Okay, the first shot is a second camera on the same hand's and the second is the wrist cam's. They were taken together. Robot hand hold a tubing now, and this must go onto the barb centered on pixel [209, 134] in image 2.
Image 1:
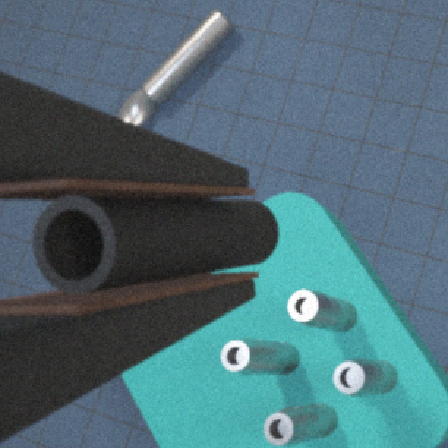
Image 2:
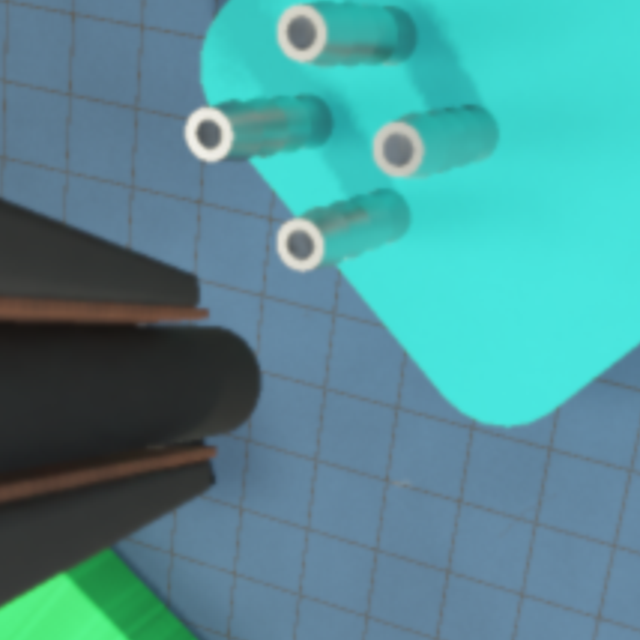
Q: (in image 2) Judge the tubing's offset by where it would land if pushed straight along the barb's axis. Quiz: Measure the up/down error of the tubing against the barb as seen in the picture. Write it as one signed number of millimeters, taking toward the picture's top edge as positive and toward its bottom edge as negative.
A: -27.1 mm
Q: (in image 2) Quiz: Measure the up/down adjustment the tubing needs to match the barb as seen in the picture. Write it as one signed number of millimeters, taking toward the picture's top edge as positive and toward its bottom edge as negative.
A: +27.1 mm
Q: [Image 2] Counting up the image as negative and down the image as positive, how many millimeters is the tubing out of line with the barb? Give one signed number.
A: +27.1 mm
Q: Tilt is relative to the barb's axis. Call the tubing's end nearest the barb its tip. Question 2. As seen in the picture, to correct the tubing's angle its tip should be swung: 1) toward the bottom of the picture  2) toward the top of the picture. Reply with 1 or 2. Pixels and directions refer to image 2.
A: 2
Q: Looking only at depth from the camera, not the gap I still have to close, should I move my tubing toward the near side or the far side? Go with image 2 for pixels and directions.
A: Toward the far side.
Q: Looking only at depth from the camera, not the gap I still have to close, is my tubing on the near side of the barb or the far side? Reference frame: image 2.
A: It's on the near side.
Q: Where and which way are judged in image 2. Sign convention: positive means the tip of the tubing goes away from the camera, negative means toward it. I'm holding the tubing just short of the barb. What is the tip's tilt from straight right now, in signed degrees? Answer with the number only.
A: 7
